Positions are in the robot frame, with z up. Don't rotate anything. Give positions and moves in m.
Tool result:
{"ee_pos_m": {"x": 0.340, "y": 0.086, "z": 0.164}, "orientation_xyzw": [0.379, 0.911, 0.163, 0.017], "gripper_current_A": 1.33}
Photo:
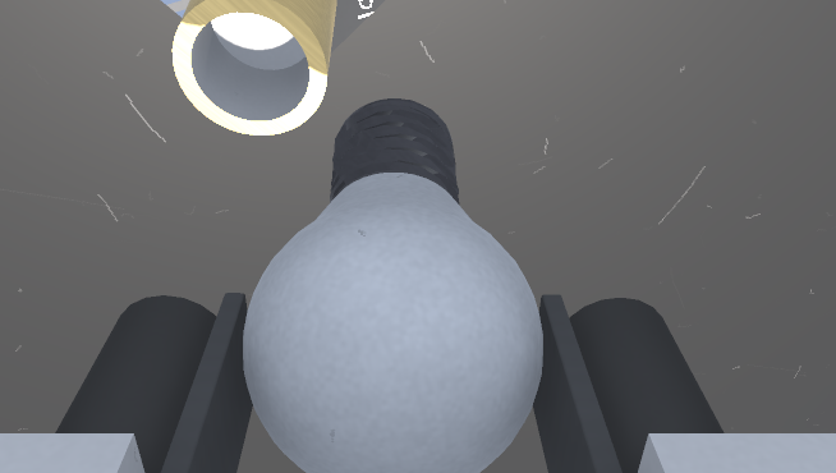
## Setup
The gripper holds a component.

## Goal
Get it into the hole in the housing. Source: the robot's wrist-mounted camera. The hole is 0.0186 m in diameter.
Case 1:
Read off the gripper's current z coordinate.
0.164
